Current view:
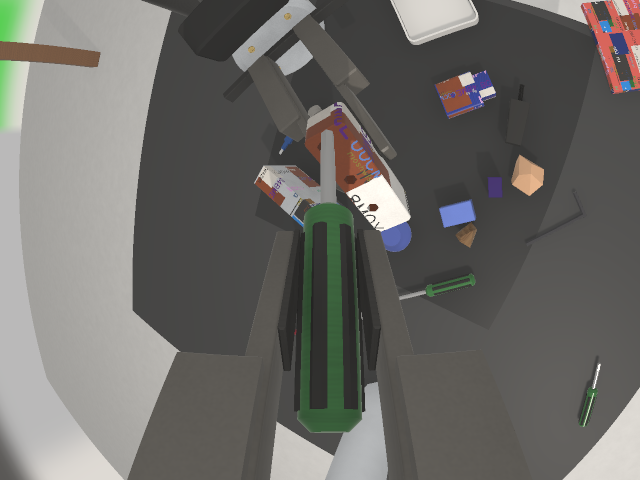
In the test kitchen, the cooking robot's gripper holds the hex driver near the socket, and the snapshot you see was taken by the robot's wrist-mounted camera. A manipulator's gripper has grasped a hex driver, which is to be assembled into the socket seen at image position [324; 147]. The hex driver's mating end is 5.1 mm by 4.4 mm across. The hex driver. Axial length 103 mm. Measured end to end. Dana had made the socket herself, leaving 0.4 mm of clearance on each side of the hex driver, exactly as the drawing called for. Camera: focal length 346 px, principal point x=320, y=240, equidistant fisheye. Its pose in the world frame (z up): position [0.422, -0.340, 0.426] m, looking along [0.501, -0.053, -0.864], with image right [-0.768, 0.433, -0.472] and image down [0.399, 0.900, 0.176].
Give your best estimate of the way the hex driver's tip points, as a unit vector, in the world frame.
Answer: [-0.06, -0.77, -0.63]
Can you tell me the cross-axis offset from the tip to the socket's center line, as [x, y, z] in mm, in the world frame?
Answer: [9.6, 6.6, -6.4]
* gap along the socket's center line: 0.010 m
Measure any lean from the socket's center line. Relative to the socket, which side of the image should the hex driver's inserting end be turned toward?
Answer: Right
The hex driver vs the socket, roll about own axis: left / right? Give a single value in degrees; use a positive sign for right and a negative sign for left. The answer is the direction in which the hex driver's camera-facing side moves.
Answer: 22
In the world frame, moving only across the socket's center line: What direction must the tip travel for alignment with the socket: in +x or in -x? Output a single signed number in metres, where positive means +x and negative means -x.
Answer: 0.010
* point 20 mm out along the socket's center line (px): x=322, y=176
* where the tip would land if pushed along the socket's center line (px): x=327, y=121
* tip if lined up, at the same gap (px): x=323, y=161
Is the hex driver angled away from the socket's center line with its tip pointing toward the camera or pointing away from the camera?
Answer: toward
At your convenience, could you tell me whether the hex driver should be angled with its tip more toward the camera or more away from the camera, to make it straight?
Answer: Away
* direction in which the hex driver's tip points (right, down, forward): [0.01, -0.83, 0.56]
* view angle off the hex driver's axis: 38°
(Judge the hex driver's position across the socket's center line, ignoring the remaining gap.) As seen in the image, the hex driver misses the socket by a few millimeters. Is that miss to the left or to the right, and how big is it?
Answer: To the right, 1 mm
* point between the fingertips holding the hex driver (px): x=328, y=248
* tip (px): x=327, y=133
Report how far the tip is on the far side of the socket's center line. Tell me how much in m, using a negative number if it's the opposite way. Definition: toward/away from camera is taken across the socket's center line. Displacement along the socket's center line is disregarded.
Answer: -0.013
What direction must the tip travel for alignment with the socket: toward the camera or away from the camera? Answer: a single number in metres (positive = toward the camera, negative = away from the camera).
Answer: -0.013
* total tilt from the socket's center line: 7°
